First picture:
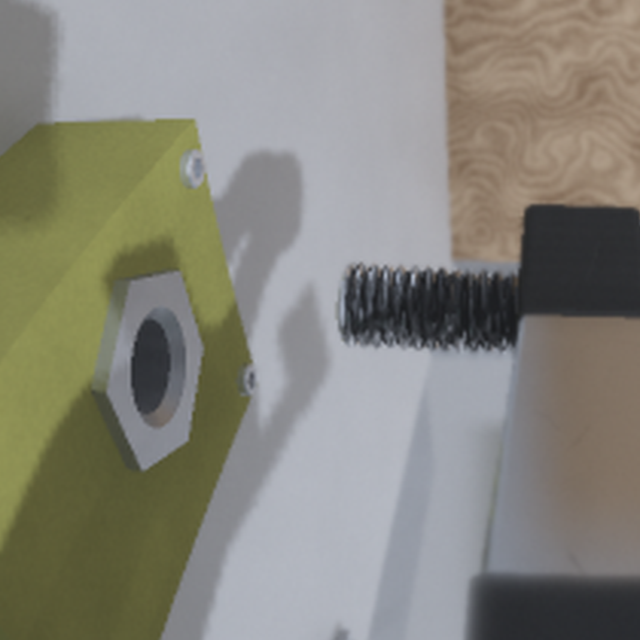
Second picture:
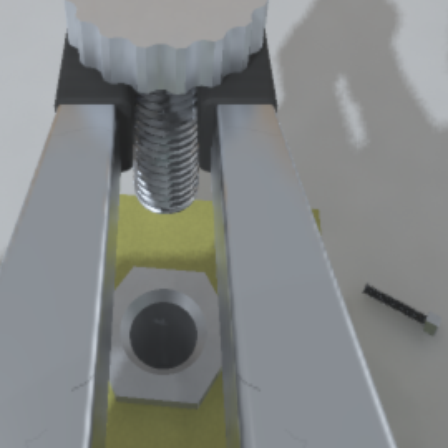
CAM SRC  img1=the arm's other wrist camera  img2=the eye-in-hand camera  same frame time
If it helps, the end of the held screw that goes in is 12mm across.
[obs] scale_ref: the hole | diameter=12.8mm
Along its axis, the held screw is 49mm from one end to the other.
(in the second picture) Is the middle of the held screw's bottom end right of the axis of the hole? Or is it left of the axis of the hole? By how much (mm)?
1 mm right
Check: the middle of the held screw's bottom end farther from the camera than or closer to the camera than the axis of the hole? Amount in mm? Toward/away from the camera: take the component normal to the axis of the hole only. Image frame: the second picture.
15 mm farther
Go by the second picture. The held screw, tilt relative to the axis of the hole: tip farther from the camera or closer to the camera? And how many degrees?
1 degree farther
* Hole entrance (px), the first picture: [160, 367]
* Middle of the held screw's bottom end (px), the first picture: [348, 304]
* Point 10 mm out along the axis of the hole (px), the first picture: [226, 373]
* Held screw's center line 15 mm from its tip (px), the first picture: [453, 309]
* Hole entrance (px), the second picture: [163, 329]
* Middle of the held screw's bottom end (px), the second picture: [166, 187]
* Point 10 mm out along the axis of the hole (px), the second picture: [163, 302]
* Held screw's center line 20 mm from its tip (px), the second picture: [166, 115]
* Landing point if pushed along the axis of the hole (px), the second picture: [166, 259]
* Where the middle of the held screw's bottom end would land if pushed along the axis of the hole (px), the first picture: [195, 297]
